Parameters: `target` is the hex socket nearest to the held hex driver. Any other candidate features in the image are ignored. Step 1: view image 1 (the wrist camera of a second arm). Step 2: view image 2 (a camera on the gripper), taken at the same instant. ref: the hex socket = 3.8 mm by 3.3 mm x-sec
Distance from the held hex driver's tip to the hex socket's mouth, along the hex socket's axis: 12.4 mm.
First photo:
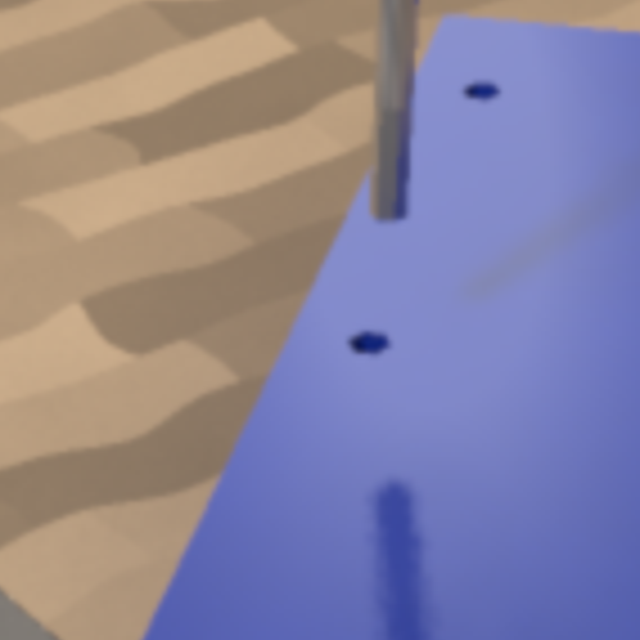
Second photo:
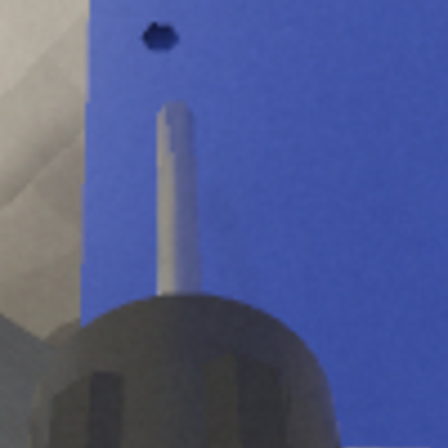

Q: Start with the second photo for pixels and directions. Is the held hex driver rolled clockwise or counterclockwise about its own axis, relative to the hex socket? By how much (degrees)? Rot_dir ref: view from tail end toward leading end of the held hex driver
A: Hard to tell from this view: probably between 30 deg clockwise and 8 deg counterclockwise. A closer look or another angle would help.
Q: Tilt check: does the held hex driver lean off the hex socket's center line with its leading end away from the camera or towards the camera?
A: Away
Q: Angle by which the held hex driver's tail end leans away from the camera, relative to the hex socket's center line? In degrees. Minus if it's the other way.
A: -11
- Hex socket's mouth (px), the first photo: (369, 343)
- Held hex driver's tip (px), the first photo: (387, 216)
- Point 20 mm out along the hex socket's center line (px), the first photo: (361, 138)
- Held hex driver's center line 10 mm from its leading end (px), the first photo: (393, 103)
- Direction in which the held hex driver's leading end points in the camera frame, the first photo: [-0.03, 0.97, 0.24]
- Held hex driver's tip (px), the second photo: (175, 113)
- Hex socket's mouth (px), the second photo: (160, 38)
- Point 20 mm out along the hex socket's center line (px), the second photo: (151, 173)
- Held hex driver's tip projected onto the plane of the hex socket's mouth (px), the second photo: (179, 34)
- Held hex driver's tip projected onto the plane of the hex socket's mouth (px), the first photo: (392, 341)
